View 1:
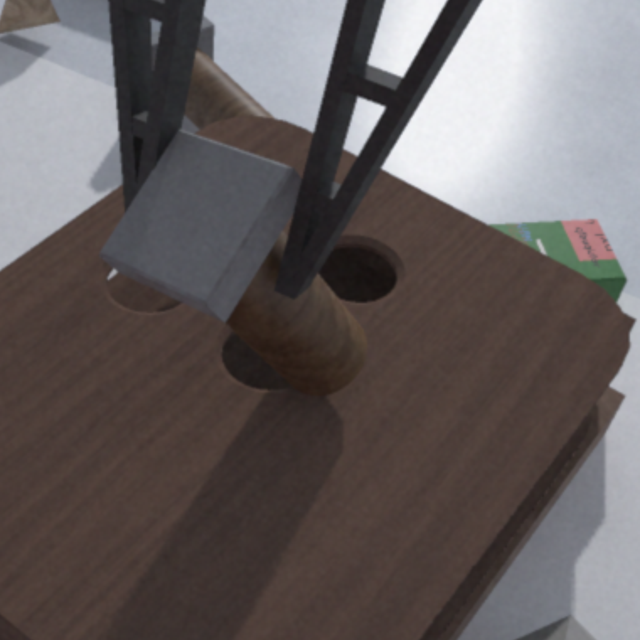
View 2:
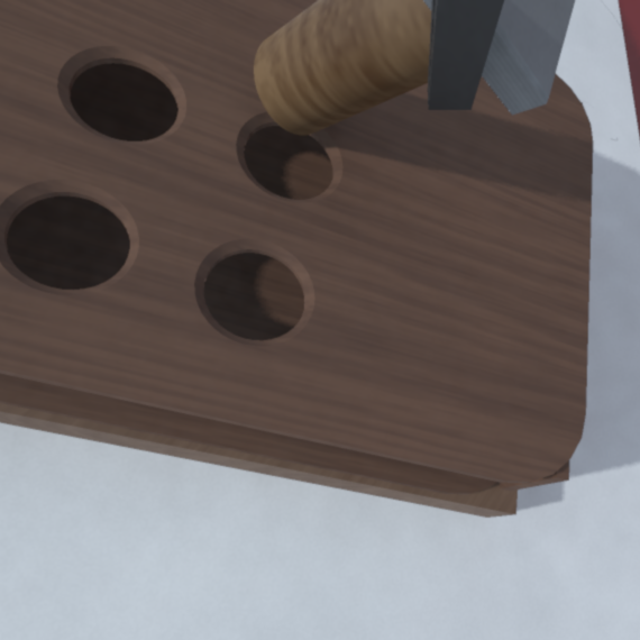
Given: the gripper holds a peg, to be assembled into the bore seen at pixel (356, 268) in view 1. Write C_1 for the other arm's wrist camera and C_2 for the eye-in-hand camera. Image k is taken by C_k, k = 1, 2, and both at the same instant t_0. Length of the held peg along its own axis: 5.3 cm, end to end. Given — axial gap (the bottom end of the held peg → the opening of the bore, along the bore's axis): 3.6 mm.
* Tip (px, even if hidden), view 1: (328, 358)
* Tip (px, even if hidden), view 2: (288, 89)
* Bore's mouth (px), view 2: (124, 94)
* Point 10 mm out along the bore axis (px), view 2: (115, 44)
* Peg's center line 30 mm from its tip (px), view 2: (395, 27)
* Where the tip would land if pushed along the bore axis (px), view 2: (285, 104)
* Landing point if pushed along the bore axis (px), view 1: (326, 370)

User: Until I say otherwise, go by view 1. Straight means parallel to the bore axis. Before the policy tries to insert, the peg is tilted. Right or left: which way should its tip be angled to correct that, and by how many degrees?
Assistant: Left, 26 degrees

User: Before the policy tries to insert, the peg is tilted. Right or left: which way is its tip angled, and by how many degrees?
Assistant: Right, 26 degrees

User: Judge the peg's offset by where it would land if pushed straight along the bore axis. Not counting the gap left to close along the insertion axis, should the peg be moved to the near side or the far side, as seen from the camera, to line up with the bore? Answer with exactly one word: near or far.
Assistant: far

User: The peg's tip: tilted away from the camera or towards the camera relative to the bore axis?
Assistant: Away

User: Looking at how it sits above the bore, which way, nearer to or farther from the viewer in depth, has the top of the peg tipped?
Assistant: Toward the viewer
